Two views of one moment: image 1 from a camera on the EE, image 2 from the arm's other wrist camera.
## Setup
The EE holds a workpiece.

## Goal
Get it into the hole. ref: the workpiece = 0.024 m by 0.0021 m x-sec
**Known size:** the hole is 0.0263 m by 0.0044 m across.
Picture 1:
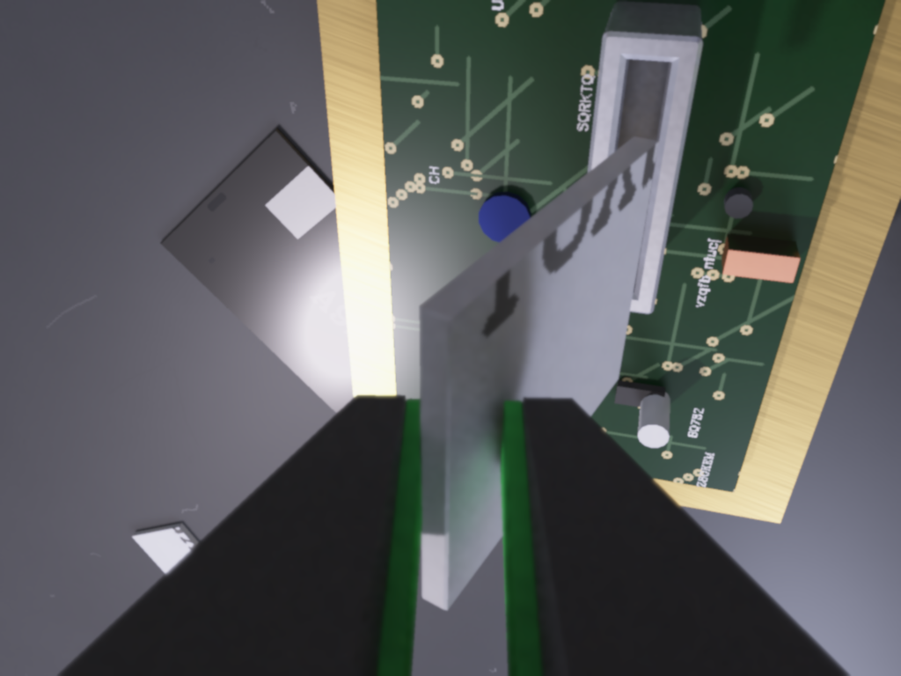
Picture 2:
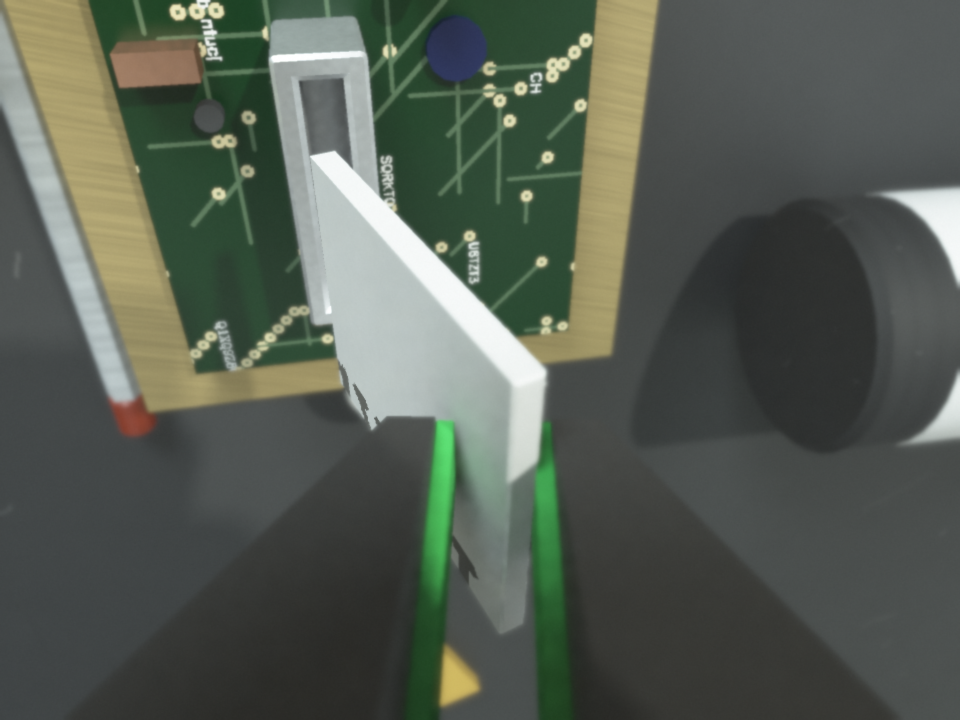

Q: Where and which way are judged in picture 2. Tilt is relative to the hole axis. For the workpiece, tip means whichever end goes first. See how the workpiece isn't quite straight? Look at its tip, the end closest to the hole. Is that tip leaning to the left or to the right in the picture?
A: Left
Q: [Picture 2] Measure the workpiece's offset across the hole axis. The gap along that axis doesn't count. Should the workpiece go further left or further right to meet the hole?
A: right
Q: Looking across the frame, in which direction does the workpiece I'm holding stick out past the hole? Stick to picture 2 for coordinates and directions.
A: To the left.
